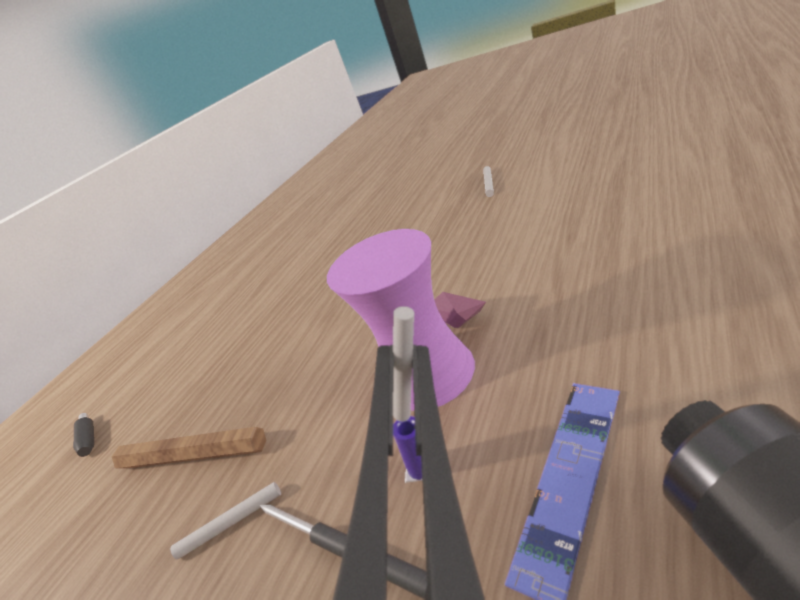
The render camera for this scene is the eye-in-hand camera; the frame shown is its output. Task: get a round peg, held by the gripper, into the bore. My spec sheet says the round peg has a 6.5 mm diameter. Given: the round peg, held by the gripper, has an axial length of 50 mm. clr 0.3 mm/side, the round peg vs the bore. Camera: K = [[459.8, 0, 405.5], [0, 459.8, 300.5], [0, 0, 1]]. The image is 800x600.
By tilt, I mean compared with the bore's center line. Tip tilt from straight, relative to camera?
4° away from the camera.

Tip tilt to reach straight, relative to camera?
4° toward the camera.

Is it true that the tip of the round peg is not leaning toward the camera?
Yes

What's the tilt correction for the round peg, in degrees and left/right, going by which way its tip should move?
13° right

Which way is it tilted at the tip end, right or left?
left

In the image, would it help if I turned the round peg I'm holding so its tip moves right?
Yes
